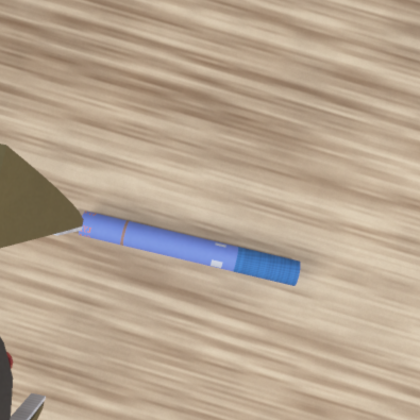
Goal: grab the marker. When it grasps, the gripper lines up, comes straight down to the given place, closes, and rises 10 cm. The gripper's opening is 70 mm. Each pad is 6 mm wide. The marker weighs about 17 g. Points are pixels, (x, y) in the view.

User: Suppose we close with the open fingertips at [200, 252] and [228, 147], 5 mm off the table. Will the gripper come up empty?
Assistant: Yes.
